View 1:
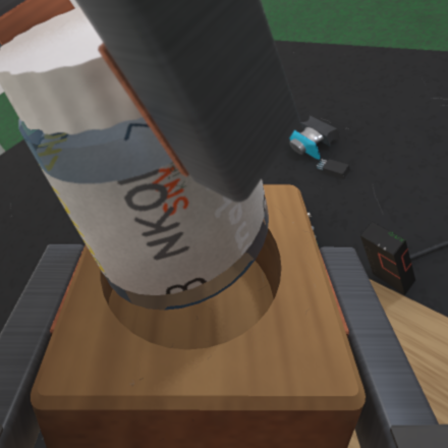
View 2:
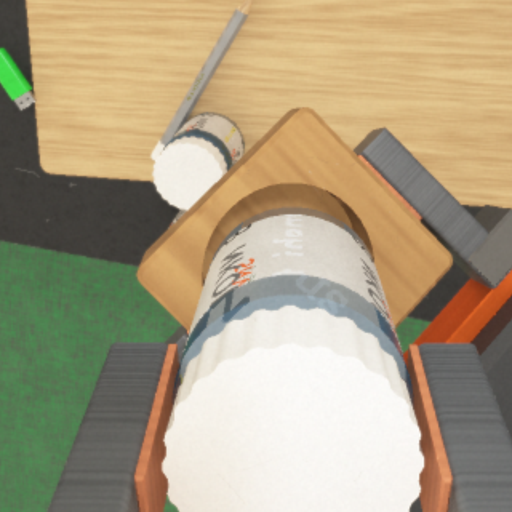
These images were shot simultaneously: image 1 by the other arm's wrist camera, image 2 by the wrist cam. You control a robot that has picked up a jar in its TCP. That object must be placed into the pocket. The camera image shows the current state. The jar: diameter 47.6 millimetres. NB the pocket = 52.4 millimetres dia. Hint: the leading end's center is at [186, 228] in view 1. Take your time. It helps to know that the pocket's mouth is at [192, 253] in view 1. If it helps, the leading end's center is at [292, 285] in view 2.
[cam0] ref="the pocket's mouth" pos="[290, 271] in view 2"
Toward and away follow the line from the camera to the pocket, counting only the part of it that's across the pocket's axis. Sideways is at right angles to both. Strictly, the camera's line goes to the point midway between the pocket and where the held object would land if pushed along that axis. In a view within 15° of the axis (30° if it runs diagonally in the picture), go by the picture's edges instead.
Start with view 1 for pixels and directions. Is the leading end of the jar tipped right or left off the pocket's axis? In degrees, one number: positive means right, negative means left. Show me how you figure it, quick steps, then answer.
Leading end at [186, 228]
30 mm back along its center line: [154, 145]
If it were straight, that would be at [185, 139]
The difference has a component of 31.7 px left
At about 4.06 px/mm, that's 31.7 / 4.06 = 7.8 mm
Its back end leans asin(7.8 / 30) = 15° that way, so its leading end points right
Answer: 15
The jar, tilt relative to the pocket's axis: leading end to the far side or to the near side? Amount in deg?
far side, 2°
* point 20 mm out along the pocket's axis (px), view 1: [192, 202]
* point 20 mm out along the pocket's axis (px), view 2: [302, 290]
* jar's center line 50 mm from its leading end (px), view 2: [292, 411]
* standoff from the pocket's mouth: 10.5 mm
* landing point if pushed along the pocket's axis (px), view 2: [287, 275]
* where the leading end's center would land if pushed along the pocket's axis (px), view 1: [186, 254]
